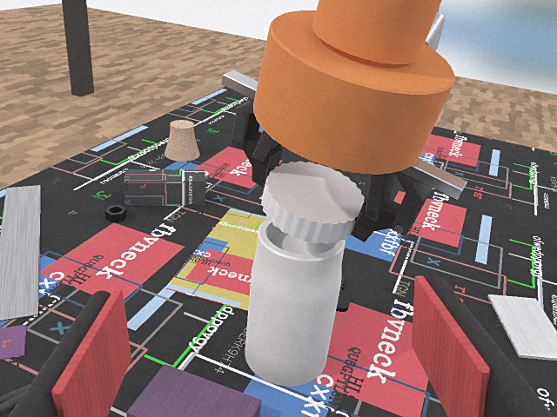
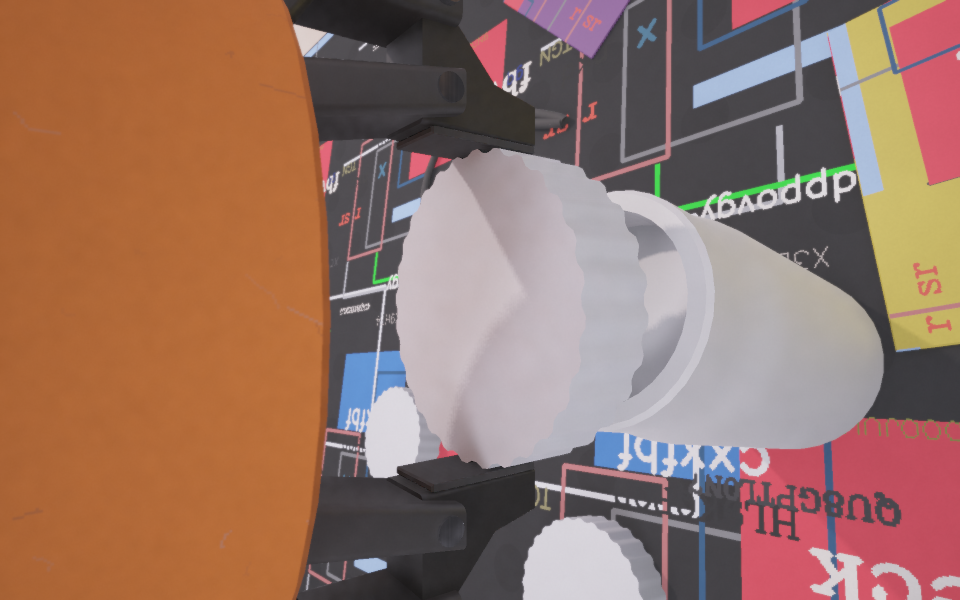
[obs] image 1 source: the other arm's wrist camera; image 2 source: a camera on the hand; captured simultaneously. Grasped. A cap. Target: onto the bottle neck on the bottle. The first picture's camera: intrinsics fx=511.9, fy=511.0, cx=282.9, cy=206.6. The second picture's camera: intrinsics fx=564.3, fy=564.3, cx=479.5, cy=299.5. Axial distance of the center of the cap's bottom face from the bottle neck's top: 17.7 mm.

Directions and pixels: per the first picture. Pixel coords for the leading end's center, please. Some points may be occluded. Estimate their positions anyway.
(309, 209)
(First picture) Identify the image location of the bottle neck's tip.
(301, 234)
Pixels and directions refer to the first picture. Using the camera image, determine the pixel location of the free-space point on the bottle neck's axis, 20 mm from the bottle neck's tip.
(306, 203)
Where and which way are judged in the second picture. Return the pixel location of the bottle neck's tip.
(594, 306)
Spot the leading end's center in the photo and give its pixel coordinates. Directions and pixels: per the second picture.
(528, 307)
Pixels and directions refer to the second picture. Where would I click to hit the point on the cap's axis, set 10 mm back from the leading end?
(484, 307)
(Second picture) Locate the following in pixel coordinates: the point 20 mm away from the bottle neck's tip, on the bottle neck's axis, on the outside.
(526, 287)
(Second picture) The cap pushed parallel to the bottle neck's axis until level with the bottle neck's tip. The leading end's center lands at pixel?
(587, 322)
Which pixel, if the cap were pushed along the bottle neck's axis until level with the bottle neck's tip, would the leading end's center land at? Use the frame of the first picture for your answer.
(306, 237)
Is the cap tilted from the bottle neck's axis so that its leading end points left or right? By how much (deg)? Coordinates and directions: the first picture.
Left, 8°
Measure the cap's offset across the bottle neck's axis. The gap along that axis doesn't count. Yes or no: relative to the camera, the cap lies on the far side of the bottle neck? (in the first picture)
No
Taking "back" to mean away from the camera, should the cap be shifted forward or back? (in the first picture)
back
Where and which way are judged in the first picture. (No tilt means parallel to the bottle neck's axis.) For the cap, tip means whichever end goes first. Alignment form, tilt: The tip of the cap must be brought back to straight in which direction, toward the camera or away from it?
The tip must be brought back 8° toward the camera.
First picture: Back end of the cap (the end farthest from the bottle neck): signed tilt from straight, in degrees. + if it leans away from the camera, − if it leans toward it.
-8°
